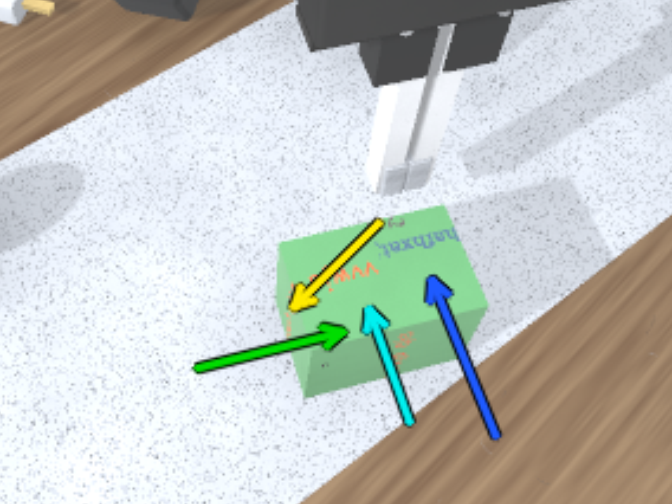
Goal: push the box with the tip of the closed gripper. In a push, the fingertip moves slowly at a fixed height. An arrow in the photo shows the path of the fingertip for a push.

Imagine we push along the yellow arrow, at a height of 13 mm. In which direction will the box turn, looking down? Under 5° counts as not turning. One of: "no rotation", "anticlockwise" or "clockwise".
anticlockwise
